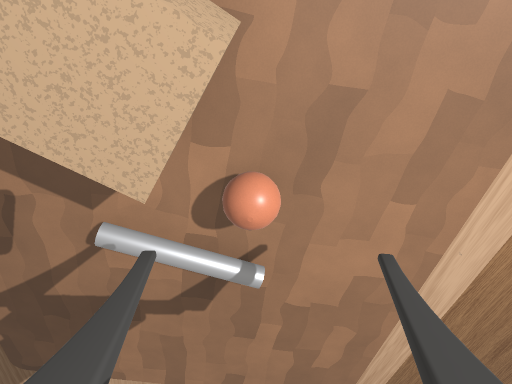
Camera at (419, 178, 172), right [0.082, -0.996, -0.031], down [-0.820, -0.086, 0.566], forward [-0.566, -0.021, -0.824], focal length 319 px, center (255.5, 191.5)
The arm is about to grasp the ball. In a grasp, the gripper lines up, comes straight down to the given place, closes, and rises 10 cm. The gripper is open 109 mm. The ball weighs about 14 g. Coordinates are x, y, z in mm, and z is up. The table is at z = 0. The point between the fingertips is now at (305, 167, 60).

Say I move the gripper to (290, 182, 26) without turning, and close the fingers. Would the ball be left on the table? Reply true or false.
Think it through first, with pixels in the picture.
Open fingertips: (151, 227) and (330, 229)
Their height above the table: 26 mm
Way in: clear.
The fingers overlap it by 4 mm from their tips.
They only catch its edge, so the first finger pushes it aside.
Answer: true

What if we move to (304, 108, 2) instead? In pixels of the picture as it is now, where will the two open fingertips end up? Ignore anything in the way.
(273, 197) and (443, 199)

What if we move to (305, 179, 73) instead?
(123, 270) and (359, 274)

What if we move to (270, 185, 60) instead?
(130, 294) and (326, 298)

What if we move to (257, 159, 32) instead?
(188, 275) and (356, 278)

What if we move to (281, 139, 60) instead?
(212, 289) and (417, 292)

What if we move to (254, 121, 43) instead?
(244, 295) and (418, 299)

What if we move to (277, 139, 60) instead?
(213, 294) and (414, 297)

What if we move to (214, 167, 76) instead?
(162, 376) and (340, 381)
